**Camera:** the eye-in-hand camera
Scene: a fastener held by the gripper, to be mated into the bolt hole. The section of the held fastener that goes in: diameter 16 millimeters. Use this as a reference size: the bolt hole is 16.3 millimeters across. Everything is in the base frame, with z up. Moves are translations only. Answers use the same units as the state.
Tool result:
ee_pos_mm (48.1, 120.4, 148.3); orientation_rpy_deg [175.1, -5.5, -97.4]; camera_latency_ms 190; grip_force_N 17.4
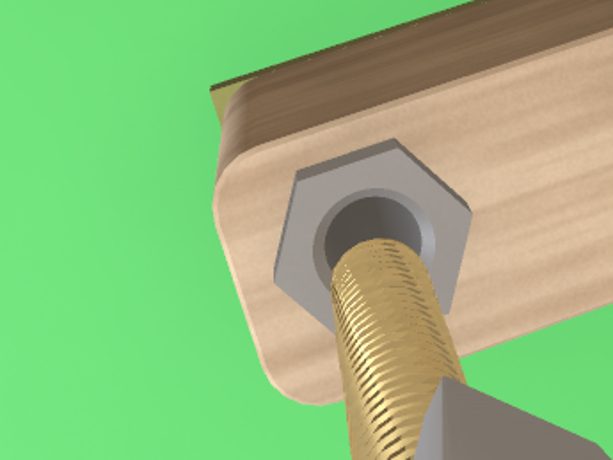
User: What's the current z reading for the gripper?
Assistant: 148.3 mm
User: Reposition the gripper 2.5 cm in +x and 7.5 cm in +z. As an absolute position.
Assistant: (73.1, 120.4, 223.3)
